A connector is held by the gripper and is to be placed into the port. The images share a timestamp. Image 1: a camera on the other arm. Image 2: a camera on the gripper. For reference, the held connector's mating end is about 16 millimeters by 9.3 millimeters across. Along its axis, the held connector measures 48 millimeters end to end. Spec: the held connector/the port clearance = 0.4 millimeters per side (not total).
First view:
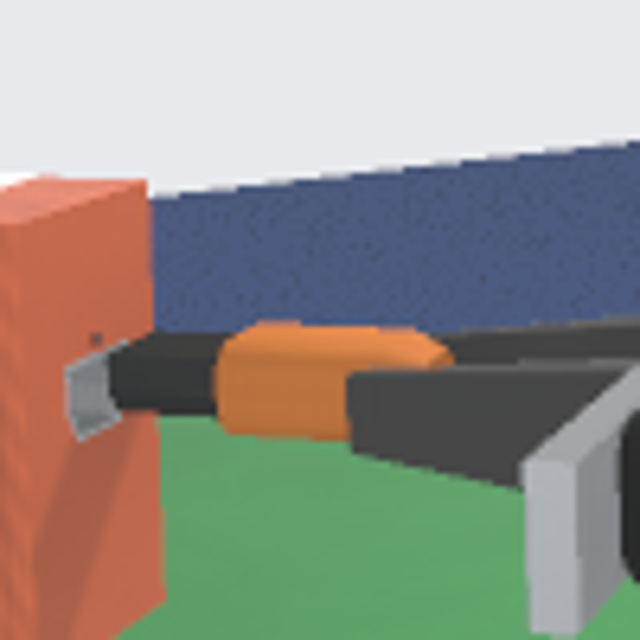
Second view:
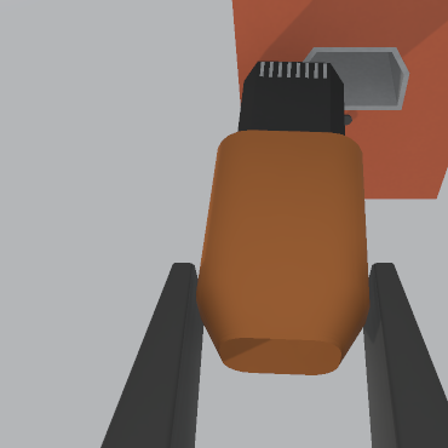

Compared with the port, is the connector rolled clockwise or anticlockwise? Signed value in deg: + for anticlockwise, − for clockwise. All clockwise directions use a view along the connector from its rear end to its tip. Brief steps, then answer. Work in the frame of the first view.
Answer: Across its tip, its midline runs from (129, 342) to (132, 402)
Matched to the port, that would run from (129, 342) to (132, 402)
So it's rolled about 0°
Answer: 0

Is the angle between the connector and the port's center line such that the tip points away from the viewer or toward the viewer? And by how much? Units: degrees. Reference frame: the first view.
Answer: toward, 2 degrees

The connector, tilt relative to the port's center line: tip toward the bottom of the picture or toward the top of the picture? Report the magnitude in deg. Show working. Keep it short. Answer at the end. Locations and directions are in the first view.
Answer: Tip at (130, 372)
30 mm back along its center line: (319, 382)
If it were straight, that would be at (316, 385)
The difference has a component of 4.1 px toward the top of the picture
At about 6.97 px/mm, that's 4.1 / 6.97 = 0.6 mm
Its rear end leans asin(0.6 / 30) = 1° that way, so its tip points toward the bottom of the picture
Answer: down, 1 degree

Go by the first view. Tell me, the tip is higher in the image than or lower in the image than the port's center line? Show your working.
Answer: Tip at (130, 372), port at (98, 391)
Gap along the axis ≈ 0.5 mm
Pushed straight in, it lands at (127, 372)
Its miss has a component of 21.7 px toward the top of the picture
Scale that way ≈ 6.84 px/mm
Offset = 21.7 / 6.84 = 3.2 mm
Answer: higher

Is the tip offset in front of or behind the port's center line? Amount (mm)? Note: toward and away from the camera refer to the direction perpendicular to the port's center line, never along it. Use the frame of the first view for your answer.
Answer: behind, 8.7 mm

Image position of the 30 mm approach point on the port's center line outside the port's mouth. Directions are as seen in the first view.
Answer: (287, 406)

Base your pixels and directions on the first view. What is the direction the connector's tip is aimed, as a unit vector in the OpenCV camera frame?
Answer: [-0.94, -0.02, 0.33]

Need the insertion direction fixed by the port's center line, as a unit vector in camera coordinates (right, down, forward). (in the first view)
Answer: [-0.93, -0.03, 0.37]

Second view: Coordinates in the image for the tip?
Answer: (293, 86)

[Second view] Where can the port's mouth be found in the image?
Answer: (350, 80)

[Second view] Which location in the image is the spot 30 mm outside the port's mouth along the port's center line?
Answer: (366, 225)

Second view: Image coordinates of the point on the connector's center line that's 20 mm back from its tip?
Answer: (289, 177)

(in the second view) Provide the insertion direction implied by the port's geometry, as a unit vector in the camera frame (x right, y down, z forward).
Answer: [0.00, -0.84, 0.54]

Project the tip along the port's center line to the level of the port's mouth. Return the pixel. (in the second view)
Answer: (293, 84)
